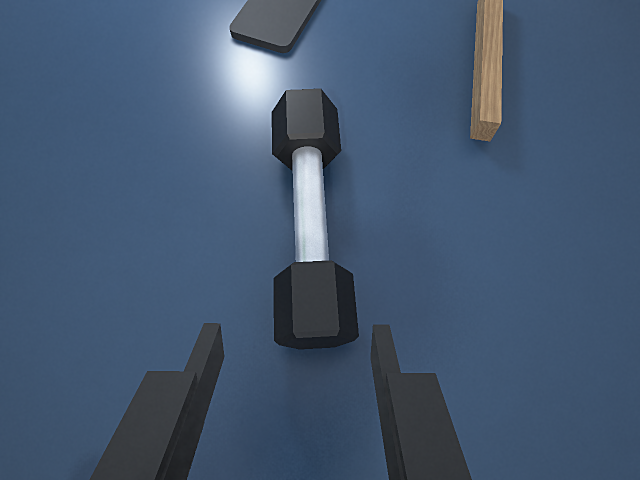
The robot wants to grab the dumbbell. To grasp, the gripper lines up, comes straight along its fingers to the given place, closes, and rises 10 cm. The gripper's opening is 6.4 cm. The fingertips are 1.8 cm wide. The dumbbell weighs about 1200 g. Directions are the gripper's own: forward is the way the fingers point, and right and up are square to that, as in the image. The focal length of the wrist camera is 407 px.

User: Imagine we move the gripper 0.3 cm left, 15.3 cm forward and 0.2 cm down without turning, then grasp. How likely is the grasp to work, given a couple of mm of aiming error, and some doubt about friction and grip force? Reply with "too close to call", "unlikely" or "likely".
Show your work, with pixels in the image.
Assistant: Open fingertips: [262, 210] and [345, 211]
Their height above the table: 2.1 cm
Way in: clear.
The fingers overlap it by 3.5 cm from their tips.
Width at the pads: 2.4 cm
Once gripped, the pads press on it head-on.
Weight: about 1200 g
Center of mass: [309, 210]
The pads can hold that.
Answer: likely
